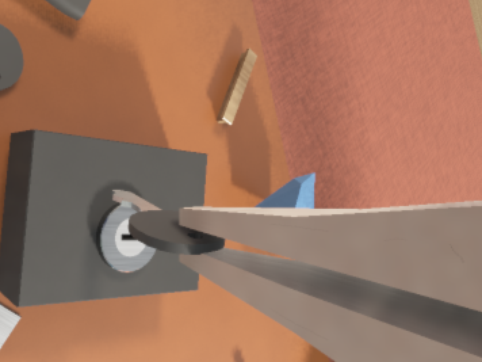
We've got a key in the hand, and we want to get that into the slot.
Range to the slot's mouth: 16.5 cm

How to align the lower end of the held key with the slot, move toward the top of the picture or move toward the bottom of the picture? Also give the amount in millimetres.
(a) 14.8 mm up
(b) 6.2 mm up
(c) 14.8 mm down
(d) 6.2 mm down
c

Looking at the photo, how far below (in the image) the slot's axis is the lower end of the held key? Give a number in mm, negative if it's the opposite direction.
-14.8
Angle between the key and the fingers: 13°
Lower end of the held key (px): [115, 192]

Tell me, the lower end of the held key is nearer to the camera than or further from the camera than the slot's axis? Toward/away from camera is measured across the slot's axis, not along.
Nearer

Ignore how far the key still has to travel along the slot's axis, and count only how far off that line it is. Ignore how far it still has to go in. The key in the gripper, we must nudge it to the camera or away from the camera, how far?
Away from the camera, 16.4 mm.
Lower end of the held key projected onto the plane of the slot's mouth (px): [103, 191]
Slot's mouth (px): [131, 237]

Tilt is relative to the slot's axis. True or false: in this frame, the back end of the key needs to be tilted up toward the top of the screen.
True

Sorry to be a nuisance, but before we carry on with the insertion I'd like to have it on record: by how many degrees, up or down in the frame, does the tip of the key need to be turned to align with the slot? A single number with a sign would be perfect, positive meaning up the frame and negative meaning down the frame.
-13°

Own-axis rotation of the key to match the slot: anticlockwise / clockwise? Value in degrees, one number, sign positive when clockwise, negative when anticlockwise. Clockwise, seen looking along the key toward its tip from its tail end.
6
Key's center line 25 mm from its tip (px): [153, 215]
